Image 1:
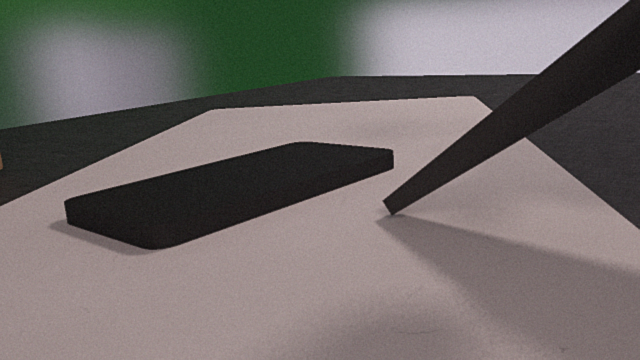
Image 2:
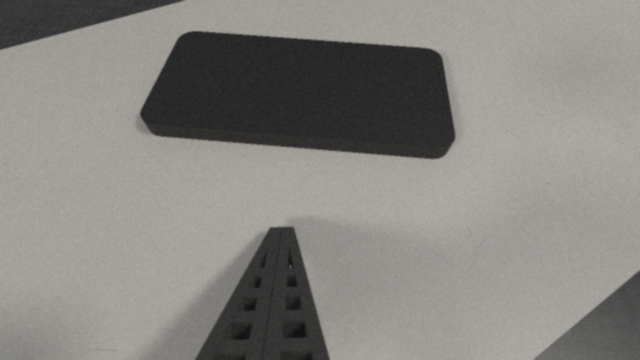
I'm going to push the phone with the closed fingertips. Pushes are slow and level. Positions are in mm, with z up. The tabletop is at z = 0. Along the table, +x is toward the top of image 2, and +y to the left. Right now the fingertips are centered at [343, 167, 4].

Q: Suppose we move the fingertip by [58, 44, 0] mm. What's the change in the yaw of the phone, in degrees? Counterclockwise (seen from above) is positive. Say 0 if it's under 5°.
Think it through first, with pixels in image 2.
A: The push goes from [282, 234] to [194, 113].
In image 2, it goes mostly up.
The center of mass is at [302, 88].
The push's line passes left of the center of mass.
Pushing up, left of the center of mass, turns it clockwise.
Answer: -10
